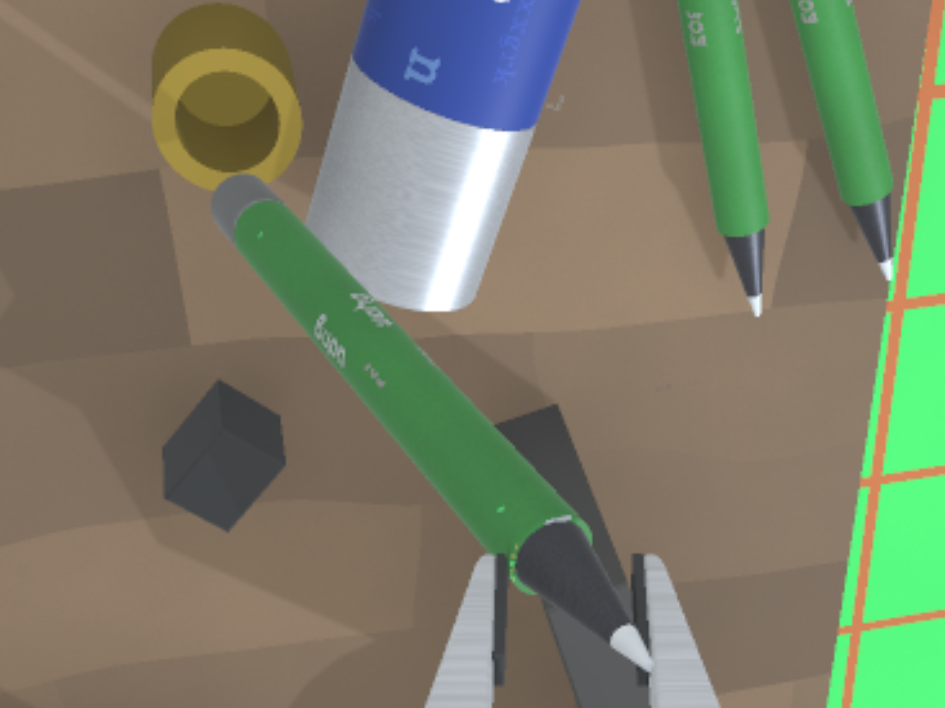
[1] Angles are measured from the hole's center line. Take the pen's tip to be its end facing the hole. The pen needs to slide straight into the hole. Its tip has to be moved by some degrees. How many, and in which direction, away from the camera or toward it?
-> 2 degrees, toward the camera.
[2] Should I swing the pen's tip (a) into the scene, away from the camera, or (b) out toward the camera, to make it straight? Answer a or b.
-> b
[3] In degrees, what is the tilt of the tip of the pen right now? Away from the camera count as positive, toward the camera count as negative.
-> +2°
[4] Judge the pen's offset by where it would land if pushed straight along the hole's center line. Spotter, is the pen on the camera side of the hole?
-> No
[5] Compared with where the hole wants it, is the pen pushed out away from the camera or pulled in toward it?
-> Pushed out
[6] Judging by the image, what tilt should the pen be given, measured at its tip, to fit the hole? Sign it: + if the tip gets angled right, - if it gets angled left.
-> 16°
